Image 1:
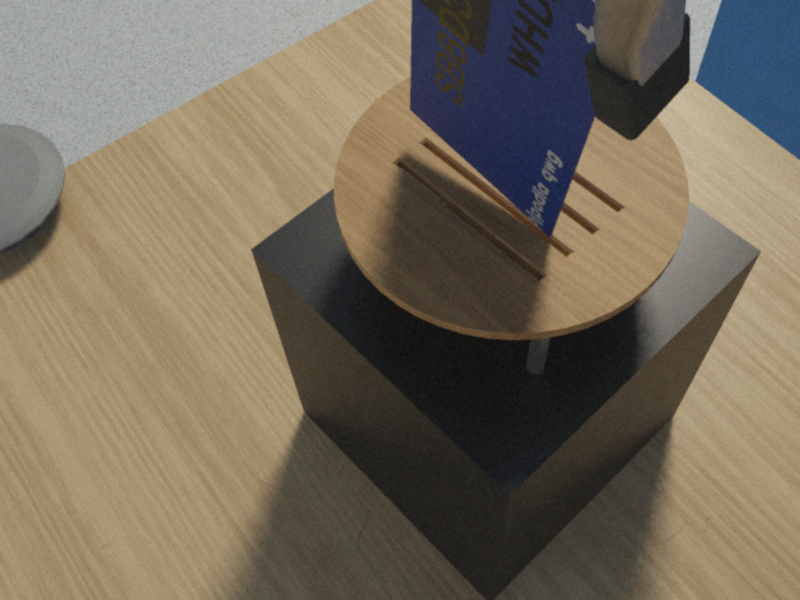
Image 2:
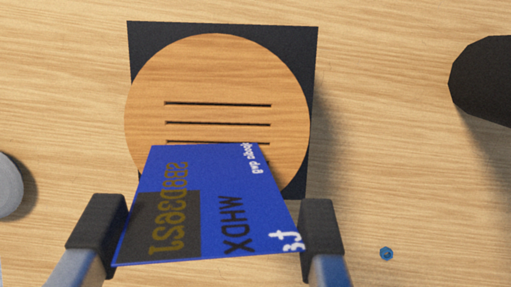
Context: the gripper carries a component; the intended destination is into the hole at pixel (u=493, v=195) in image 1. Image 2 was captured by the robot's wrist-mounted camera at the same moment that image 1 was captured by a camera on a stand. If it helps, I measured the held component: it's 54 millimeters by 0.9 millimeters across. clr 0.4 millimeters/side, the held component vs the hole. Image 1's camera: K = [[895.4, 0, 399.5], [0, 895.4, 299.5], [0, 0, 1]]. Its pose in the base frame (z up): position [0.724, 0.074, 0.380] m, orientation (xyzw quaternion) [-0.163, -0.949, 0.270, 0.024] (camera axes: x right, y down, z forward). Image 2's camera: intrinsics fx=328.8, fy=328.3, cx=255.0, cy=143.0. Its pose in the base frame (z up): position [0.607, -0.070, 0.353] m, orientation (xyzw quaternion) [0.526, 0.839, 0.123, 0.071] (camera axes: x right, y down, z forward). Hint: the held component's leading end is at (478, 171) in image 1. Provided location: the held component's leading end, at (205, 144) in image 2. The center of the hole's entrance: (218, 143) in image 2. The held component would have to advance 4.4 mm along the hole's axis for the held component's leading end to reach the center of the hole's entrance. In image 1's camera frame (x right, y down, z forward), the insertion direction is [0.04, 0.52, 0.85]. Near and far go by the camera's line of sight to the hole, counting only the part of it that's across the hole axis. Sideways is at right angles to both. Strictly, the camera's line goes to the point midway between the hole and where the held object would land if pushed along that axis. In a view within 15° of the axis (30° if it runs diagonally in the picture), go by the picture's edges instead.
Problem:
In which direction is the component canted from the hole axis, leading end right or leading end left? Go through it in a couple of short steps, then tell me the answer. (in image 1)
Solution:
Leading end at (478, 171)
50 mm back along its center line: (497, 59)
If it were straight, that would be at (486, 28)
The difference has a component of 12.9 px right
At about 4.5 px/mm, that's 12.9 / 4.5 = 2.9 mm
Its back end leans asin(2.9 / 50) = 3° that way, so its leading end points left
Answer: left
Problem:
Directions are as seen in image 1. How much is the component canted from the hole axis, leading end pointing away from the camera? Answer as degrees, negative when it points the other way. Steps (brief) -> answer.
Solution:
If it were straight, the component would be seen about 40° from end-on
It's seen about 30° from end-on
Its back end leans 40 - 30 = 10° closer to the camera, so its leading end points farther from the camera
Answer: 10
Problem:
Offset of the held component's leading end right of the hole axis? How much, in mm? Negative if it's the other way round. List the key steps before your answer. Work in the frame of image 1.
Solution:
Leading end at (478, 171), hole at (493, 195)
Gap along the axis ≈ 4.4 mm
Pushed straight in, it lands at (478, 181)
Its miss has a component of 15.6 px left
Scale that way ≈ 3.64 px/mm
Offset = 15.6 / 3.64 = 4.3 mm
Answer: -4.3
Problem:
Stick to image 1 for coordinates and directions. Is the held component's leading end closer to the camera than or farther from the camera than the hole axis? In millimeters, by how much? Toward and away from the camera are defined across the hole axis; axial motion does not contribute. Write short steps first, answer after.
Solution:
Image 1: leading end at (478, 171), hole at (493, 195)
Image 2: leading end at (205, 144), hole at (218, 143)
Let g be the gap along the axis, d the offset away from image 1's camera, and s the offset to the right in image 1
s ≈ -4.3 mm
In image 1 it looks 6.2 mm out along the axis: 0.62 g + 0.79 d + 0.01 s = 6.2
In image 2 it looks -6.1 mm across the axis (right is positive): -0.86 d + 0.5 s = -6.1
Solving: g = 4.2 mm, d = 4.6 mm
Answer: farther, 4.6 mm
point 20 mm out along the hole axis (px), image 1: (496, 146)
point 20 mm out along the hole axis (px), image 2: (214, 155)
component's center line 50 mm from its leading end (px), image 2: (209, 193)
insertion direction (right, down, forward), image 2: [-0.01, -0.28, 0.96]
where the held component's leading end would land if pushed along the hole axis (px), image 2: (206, 142)
